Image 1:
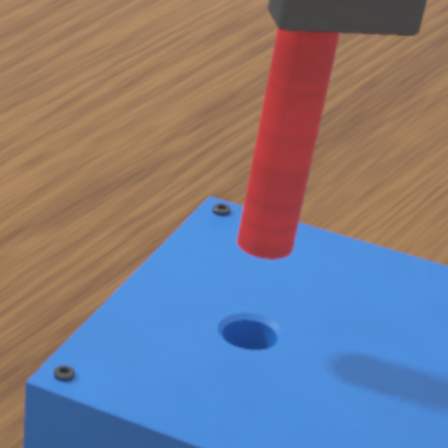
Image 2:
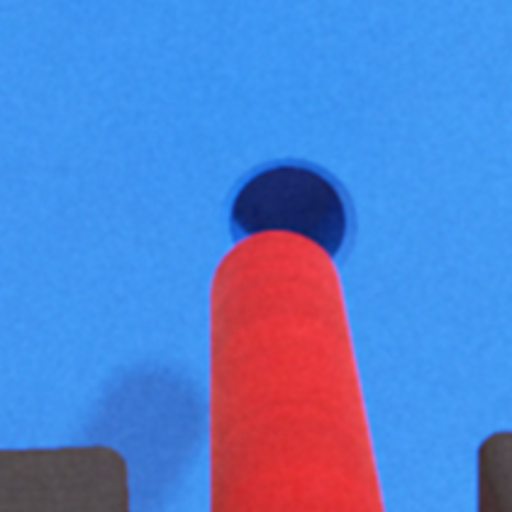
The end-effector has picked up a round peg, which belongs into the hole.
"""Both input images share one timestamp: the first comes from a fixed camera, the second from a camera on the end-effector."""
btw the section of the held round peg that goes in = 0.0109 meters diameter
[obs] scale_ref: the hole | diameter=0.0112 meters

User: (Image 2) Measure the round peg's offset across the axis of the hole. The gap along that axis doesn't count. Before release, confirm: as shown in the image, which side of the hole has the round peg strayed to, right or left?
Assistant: Left

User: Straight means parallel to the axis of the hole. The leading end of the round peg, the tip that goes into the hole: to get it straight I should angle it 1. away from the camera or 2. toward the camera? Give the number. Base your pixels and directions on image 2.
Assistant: 1

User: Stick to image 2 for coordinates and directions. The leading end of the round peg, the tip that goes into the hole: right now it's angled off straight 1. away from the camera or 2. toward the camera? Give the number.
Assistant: 2
